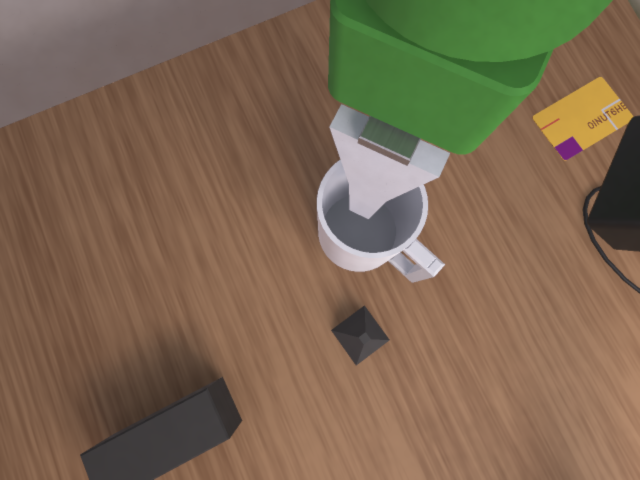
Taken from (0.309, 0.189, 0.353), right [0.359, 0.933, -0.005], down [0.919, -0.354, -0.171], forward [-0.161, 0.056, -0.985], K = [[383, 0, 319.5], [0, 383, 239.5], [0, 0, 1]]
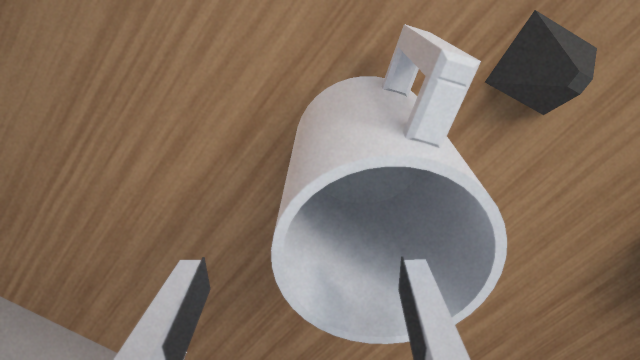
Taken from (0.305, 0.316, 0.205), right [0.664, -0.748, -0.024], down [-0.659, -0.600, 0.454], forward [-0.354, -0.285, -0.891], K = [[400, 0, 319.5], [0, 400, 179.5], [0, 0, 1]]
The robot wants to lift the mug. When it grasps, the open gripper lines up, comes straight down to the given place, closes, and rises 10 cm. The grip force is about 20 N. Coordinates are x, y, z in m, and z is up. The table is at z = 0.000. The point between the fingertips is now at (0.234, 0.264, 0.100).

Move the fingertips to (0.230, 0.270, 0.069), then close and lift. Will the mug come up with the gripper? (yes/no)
yes

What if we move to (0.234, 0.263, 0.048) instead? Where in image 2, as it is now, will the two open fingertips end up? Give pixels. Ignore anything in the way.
(241, 198) and (383, 197)

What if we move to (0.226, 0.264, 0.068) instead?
(217, 231) and (372, 231)

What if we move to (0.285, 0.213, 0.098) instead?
(422, 260) and (620, 259)

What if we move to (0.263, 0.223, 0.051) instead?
(348, 211) and (493, 211)
